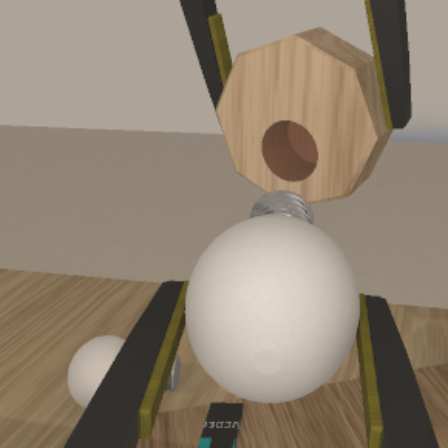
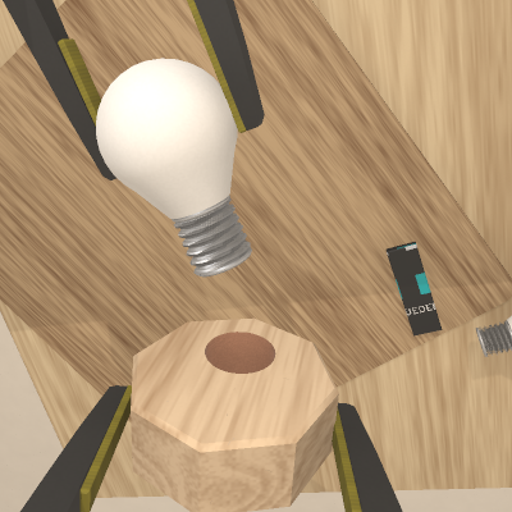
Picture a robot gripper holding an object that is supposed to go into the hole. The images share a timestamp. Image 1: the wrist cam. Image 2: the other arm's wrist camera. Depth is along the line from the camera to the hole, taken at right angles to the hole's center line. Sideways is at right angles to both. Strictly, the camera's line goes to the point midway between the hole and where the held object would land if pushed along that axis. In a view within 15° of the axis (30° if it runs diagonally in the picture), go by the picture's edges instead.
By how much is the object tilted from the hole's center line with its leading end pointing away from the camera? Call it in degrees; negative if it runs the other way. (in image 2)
-7

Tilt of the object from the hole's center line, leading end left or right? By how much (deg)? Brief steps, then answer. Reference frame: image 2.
Leading end at x=224, y=262
50 mm back along its center line: x=148, y=84
If it were straight, that would be at x=231, y=71
The difference has a component of 84.5 px left
At about 4.14 px/mm, that's 84.5 / 4.14 = 20.4 mm
Its tail end leans asin(20.4 / 50) = 24° that way, so its leading end points right
=> right, 24°

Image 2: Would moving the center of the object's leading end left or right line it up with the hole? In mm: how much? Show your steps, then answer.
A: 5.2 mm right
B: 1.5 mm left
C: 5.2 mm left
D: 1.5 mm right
Leading end at x=224, y=262, hole at x=240, y=351
Gap along the axis ≈ 19.1 mm
Pushed straight in, it lands at x=222, y=324
Its miss has a component of 19.3 px left
Scale that way ≈ 3.72 px/mm
Offset = 19.3 / 3.72 = 5.2 mm
=> A

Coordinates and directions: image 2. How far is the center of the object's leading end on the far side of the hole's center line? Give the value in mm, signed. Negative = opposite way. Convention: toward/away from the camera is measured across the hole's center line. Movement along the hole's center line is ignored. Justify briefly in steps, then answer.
Image 2: leading end at x=224, y=262, hole at x=240, y=351
Image 1: leading end at x=281, y=218, hole at x=289, y=151
Let g be the gap along the axis, d the offset away from image 2's camera, and s the offset to the right in image 2
s ≈ -5.2 mm
In image 2 it looks 22.8 mm out along the axis: 0.82 g + 0.57 d + 0.01 s = 22.8
In image 1 it looks 13.6 mm across the axis (down is positive): 0.9 d - 0.43 s = 13.6
Solving: g = 19.1 mm, d = 12.6 mm
=> +12.6

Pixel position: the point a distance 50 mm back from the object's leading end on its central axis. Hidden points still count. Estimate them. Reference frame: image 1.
x=269, y=342

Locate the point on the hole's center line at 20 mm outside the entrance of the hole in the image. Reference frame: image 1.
x=254, y=173

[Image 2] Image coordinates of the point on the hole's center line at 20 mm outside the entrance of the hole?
x=243, y=282

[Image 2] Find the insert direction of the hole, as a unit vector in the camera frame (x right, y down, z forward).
[-0.05, 0.94, 0.33]

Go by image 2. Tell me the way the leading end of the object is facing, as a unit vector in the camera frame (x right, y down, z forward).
[0.36, 0.91, 0.21]

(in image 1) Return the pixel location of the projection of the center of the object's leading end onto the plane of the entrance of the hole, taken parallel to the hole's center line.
x=312, y=193
